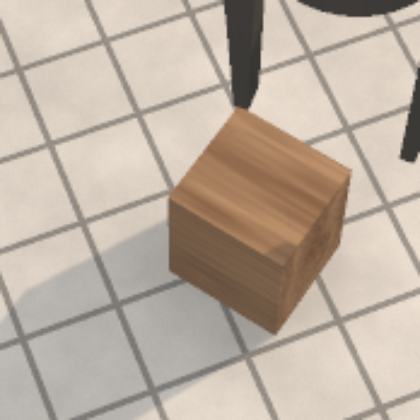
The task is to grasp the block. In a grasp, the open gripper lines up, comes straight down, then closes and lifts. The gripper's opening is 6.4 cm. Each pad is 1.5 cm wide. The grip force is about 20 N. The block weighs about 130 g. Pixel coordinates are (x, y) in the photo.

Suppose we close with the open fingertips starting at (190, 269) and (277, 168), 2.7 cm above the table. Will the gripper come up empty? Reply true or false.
false
